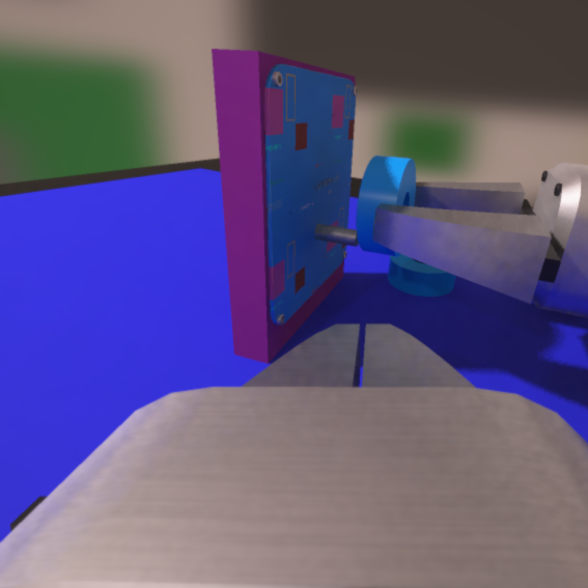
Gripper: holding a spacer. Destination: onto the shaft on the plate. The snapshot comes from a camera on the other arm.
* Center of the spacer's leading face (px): [371, 204]
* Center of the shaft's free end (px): [357, 238]
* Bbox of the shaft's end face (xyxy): [355, 230, 360, 246]
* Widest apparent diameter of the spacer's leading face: 96 px
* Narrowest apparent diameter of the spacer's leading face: 26 px
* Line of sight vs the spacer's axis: 74°
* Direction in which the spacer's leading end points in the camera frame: [-0.95, -0.17, 0.28]
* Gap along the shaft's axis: 5.2 mm
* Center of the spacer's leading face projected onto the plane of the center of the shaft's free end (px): [361, 202]
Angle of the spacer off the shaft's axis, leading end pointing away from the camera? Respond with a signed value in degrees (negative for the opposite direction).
2
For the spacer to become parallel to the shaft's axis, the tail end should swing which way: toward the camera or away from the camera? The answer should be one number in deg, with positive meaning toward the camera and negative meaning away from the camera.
-2
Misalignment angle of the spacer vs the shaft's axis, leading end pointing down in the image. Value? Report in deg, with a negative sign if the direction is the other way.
1
